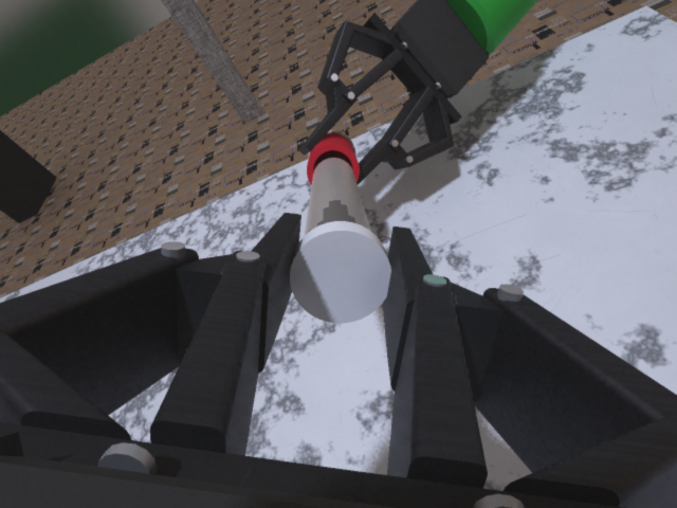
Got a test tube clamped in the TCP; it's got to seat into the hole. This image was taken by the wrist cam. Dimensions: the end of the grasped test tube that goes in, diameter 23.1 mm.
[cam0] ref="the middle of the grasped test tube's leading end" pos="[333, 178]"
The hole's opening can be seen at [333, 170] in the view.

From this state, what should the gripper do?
It's lined up and straight, so guide it straight in.
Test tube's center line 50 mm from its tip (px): [335, 201]
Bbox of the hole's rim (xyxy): [313, 150, 352, 190]
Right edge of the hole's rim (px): [353, 170]
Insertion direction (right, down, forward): [-0.01, -0.39, 0.92]
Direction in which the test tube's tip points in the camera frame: [-0.02, -0.39, 0.92]

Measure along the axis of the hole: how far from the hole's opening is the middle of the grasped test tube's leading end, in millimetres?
Hard to tell when looking along the axis: probably 8 to 36 mm. A side view would help.
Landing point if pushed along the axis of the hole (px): [333, 170]
